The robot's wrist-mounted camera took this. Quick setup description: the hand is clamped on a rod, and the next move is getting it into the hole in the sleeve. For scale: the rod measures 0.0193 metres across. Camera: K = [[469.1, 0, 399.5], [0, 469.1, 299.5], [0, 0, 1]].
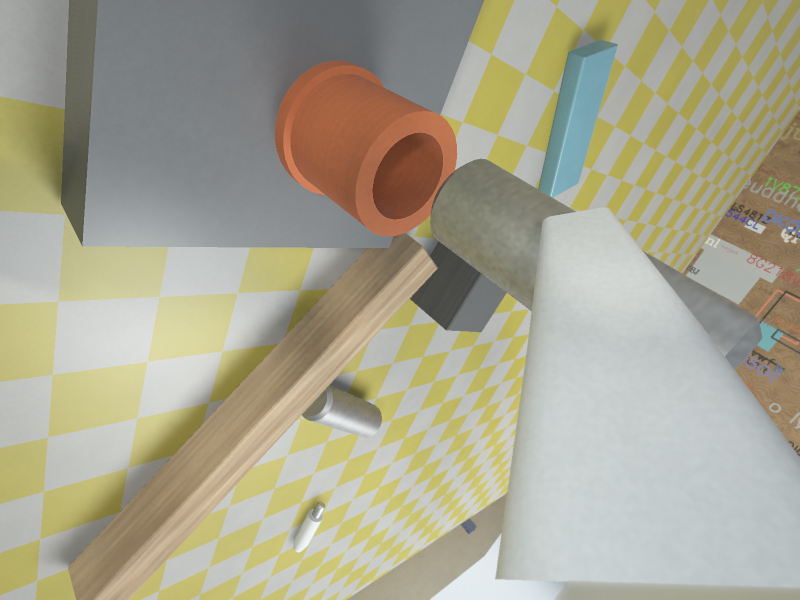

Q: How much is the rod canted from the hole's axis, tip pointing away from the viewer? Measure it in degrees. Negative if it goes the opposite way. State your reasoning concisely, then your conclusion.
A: Tip at (457, 197)
20 mm back along its center line: (531, 247)
If it were straight, that would be at (530, 243)
The difference has a component of 2.8 px away from the viewer
At about 2.29 px/mm, that's 2.8 / 2.29 = 1.2 mm
Its back end leans asin(1.2 / 20) = 3° that way, so its tip points toward the viewer
Final answer: -3

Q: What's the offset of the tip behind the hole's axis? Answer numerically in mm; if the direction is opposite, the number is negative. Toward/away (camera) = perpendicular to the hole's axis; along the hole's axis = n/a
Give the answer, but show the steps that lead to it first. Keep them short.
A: Tip at (457, 197), hole at (409, 178)
Gap along the axis ≈ 18.1 mm
Pushed straight in, it lands at (404, 164)
Its miss has a component of 11.4 px toward the viewer
Scale that way ≈ 2.86 px/mm
Offset = 11.4 / 2.86 = 4.0 mm
Final answer: -4.0
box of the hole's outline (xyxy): [372, 132, 442, 219]
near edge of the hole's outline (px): (381, 160)
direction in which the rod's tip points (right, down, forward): [-0.64, -0.58, 0.50]
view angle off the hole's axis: 48°
